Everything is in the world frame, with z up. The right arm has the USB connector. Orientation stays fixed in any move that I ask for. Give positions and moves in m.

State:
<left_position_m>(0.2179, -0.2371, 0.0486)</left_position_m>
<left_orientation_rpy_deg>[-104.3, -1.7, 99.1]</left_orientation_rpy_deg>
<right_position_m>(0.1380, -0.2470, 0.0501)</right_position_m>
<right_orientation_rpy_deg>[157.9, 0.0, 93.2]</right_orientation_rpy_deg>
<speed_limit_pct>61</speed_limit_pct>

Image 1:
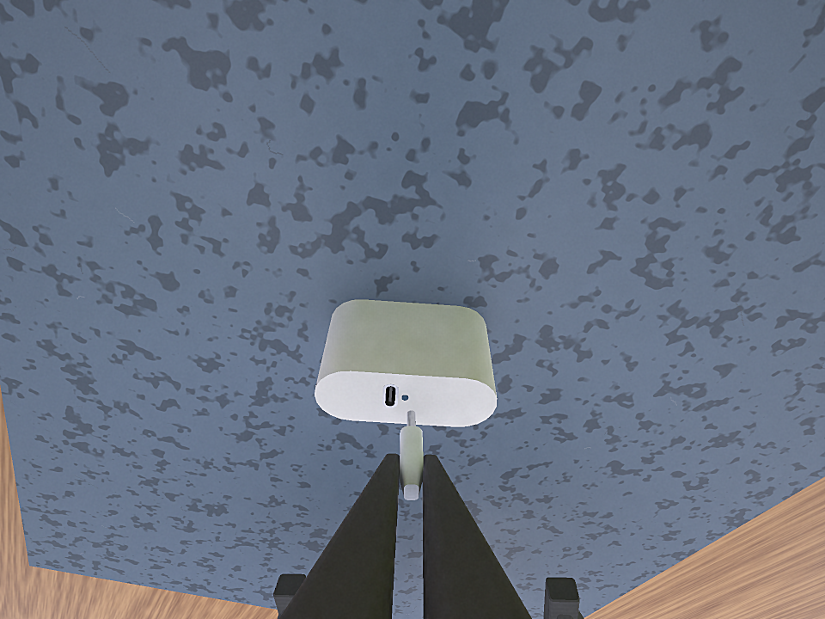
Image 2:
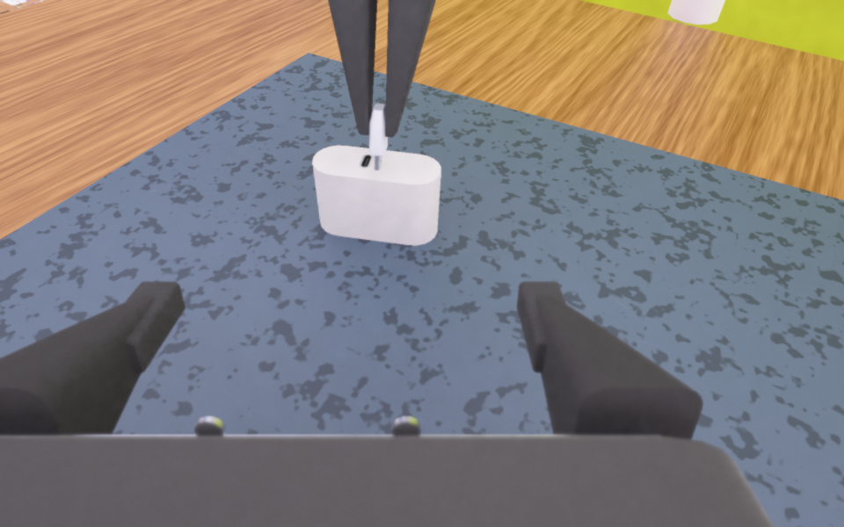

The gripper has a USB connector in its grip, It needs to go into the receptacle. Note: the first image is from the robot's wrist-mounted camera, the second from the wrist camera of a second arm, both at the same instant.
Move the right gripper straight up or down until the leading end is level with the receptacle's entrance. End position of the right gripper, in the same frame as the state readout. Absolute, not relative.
(0.1380, -0.2470, 0.0472)
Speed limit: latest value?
61%
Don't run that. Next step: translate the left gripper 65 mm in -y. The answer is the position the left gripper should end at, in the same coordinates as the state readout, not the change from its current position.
(0.2179, -0.3021, 0.0486)
